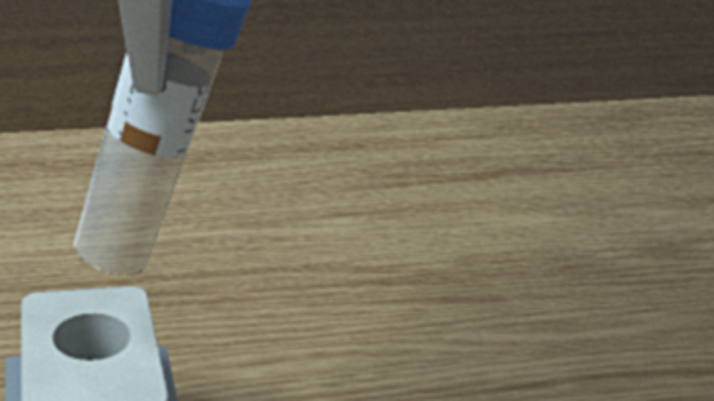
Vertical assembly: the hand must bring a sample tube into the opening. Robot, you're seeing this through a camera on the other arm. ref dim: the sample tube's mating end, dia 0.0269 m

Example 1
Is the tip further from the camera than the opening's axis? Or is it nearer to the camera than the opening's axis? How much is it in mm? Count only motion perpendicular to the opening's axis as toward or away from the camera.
Nearer, 4.1 mm

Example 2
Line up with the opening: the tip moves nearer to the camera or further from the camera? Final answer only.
Further

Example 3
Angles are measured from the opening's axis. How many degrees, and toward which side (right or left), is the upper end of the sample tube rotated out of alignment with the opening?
17° to the right
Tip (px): [110, 254]
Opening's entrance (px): [91, 336]
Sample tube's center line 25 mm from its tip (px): [130, 191]
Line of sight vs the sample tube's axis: 60 degrees
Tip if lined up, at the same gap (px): [87, 249]
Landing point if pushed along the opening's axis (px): [112, 341]
